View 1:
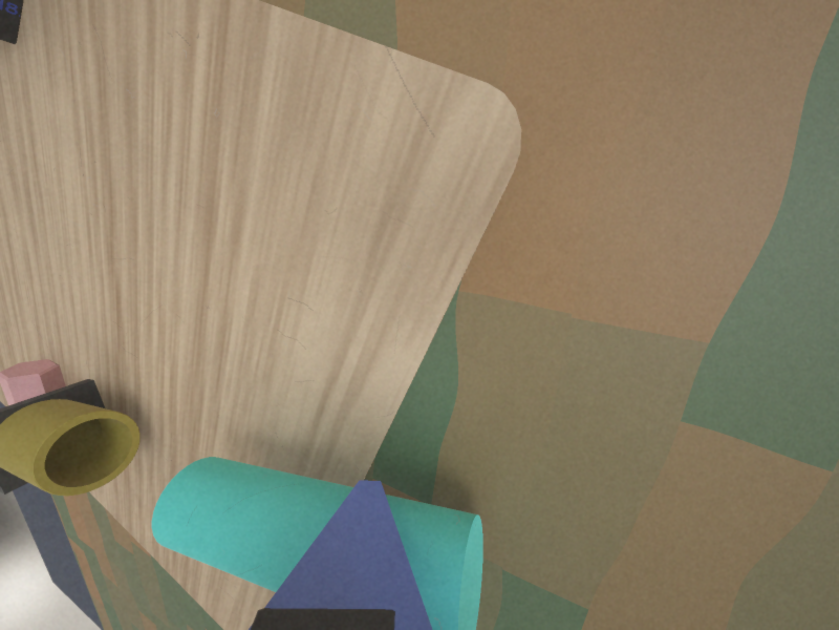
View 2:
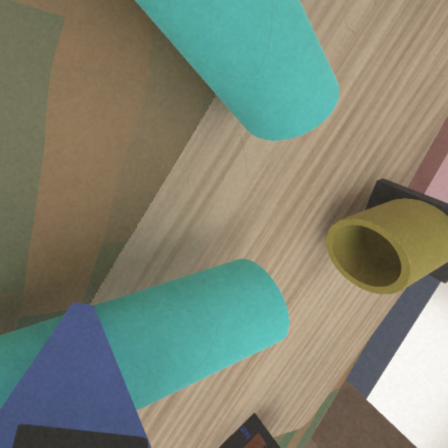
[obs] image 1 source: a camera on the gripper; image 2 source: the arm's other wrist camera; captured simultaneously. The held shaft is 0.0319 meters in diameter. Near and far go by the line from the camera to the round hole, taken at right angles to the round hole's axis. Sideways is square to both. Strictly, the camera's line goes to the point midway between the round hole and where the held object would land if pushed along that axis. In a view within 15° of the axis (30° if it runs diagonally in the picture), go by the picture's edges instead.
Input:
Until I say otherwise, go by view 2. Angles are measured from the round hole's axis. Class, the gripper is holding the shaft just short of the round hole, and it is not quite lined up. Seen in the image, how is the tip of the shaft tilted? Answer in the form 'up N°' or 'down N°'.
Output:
down 2.3°

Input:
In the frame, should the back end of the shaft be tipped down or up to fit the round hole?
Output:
down

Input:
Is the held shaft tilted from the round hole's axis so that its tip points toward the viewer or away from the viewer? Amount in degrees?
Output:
1.3° toward

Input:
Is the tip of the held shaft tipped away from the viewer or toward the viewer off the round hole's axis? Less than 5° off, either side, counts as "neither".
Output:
neither

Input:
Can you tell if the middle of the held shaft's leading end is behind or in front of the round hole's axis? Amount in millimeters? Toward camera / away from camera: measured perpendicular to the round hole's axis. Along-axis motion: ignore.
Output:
4.9 mm in front
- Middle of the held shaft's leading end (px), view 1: [197, 500]
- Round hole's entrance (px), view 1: [92, 451]
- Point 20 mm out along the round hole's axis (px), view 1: [113, 459]
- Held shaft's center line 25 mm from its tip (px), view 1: [243, 513]
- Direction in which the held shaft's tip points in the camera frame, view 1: [-0.93, 0.01, 0.37]
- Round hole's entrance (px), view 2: [363, 255]
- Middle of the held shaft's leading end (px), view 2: [255, 298]
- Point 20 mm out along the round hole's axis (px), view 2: [341, 265]
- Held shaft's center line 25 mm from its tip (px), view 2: [205, 317]
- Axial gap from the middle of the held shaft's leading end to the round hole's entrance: 82.1 mm
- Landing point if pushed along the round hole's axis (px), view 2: [367, 246]
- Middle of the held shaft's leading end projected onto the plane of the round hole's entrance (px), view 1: [96, 461]
